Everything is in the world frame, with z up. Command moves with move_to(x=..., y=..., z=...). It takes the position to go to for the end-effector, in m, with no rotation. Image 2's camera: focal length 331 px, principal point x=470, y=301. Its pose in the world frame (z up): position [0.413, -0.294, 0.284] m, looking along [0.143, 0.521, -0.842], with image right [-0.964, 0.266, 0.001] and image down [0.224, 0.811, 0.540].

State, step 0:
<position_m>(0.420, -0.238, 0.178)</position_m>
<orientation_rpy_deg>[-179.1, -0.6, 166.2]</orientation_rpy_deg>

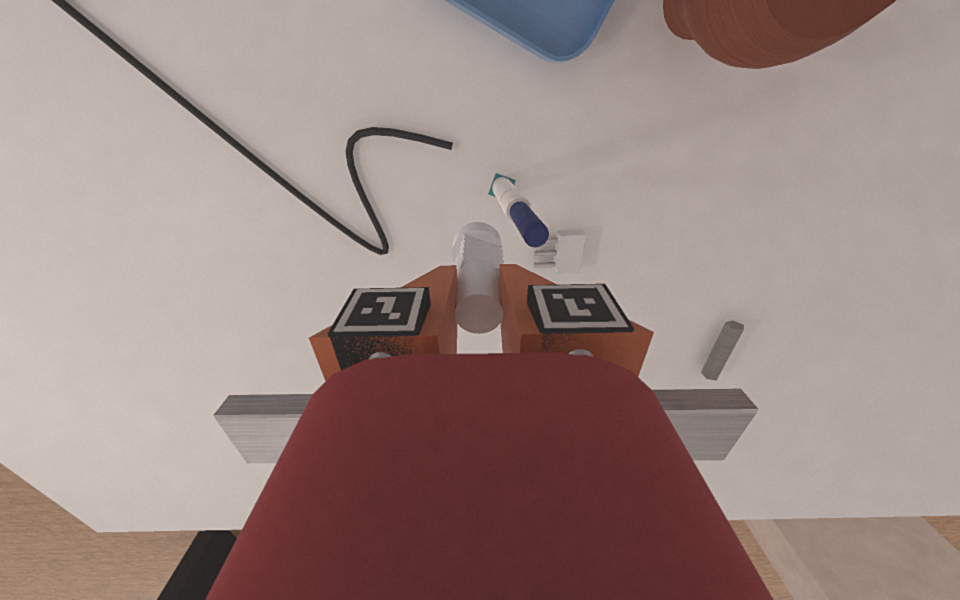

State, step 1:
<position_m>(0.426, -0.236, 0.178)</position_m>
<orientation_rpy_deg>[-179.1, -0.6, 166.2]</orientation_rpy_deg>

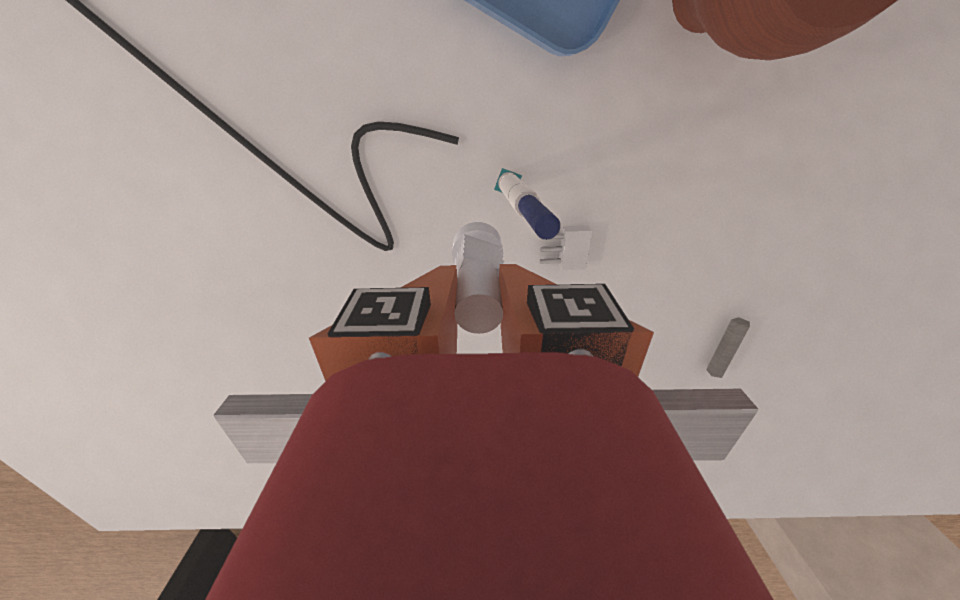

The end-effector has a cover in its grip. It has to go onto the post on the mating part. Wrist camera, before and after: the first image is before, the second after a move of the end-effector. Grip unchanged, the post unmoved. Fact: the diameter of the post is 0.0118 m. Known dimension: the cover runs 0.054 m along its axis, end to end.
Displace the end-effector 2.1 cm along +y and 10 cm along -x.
move_to(x=0.326, y=-0.215, z=0.178)
